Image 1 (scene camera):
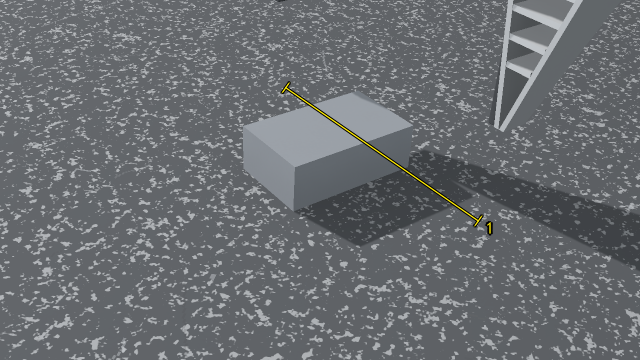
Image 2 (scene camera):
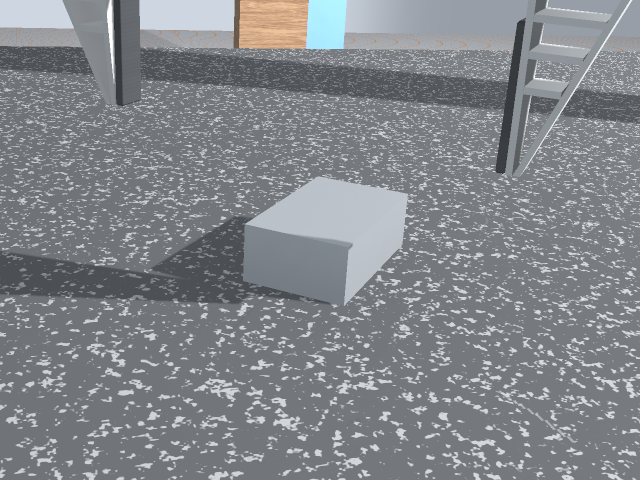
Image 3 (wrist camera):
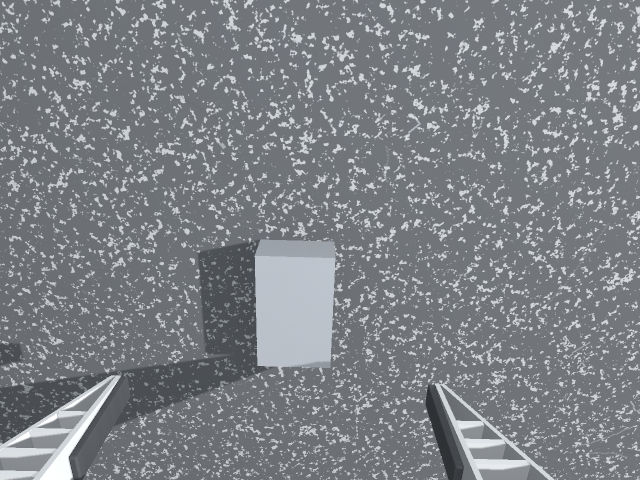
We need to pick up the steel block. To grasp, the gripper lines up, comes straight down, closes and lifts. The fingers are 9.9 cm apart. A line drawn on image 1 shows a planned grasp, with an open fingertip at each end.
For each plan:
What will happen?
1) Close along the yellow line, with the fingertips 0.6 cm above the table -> It's held firmly, and lifts cleanly.
